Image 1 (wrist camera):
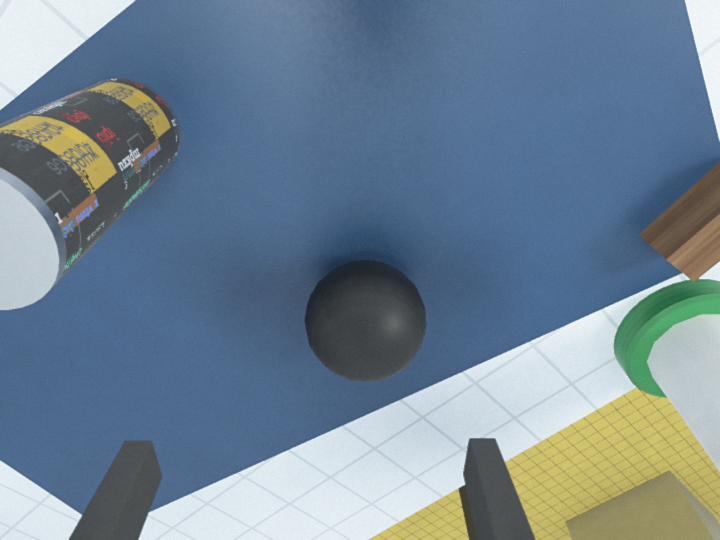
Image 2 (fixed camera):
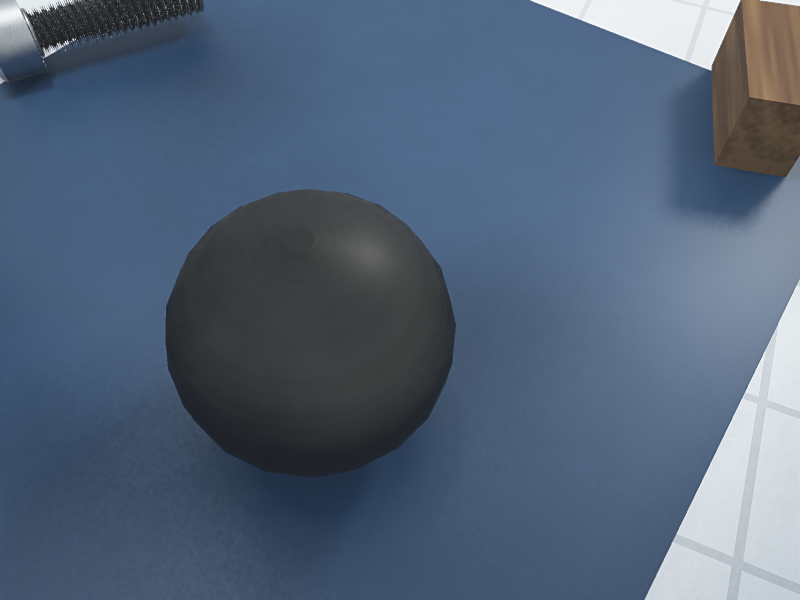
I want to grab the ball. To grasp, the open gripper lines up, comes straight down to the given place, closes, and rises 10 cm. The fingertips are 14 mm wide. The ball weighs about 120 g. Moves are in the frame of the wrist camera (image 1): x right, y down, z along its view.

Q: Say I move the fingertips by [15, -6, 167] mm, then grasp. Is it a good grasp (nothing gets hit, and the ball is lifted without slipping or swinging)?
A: Yes.

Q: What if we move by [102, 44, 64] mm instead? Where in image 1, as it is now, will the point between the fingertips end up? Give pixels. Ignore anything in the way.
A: [597, 509]

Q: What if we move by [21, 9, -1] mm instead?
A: [395, 497]
